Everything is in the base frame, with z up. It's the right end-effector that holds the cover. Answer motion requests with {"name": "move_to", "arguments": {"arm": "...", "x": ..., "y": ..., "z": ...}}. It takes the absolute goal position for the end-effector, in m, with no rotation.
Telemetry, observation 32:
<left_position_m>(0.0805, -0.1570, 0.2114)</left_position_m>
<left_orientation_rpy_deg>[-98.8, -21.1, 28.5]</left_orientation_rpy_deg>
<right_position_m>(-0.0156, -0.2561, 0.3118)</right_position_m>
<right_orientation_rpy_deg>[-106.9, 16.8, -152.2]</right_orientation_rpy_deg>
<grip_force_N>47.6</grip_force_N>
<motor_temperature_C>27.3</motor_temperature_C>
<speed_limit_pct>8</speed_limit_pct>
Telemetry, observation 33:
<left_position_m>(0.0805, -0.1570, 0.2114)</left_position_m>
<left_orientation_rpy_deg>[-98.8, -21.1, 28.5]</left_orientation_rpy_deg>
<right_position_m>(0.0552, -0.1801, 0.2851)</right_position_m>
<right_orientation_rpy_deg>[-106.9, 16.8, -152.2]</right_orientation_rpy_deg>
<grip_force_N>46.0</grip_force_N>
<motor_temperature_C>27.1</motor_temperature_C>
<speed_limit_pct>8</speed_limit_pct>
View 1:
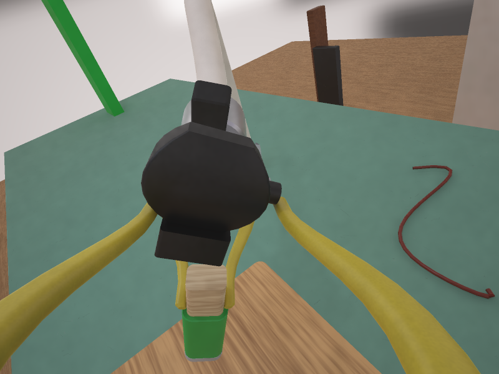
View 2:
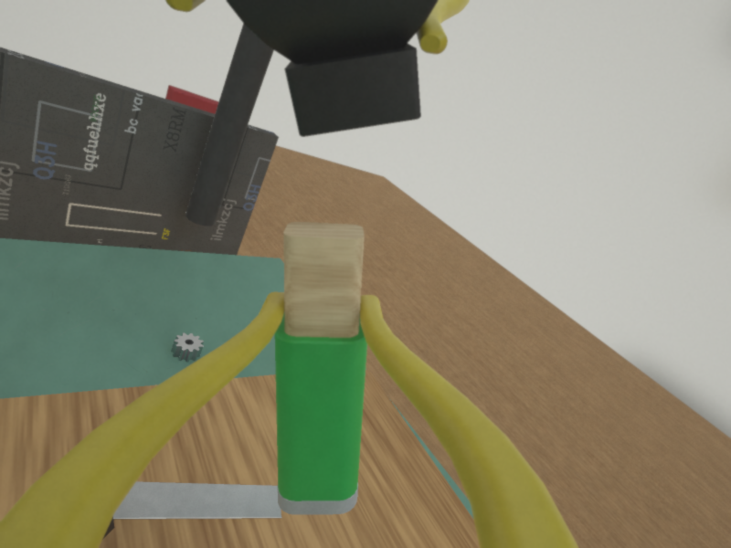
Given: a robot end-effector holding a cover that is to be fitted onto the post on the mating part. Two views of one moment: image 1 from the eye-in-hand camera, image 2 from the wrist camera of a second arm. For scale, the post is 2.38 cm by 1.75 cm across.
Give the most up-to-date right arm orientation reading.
[-106.9, 16.8, -152.2]
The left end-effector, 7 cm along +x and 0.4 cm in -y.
{"name": "move_to", "arguments": {"arm": "left", "x": 0.1505, "y": -0.1610, "z": 0.2114}}
